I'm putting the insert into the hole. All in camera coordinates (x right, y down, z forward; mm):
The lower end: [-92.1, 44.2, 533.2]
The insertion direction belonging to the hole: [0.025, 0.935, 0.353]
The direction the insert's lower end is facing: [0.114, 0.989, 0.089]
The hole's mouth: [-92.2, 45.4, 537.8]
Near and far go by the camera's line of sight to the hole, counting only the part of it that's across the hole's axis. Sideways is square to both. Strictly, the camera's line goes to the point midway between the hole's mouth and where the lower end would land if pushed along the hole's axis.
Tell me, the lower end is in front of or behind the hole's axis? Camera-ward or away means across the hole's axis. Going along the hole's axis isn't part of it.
In front

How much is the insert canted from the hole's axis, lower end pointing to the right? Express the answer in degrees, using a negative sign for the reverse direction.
2

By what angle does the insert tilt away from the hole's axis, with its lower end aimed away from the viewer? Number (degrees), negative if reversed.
-16

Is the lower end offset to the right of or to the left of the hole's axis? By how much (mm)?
0.6 mm left
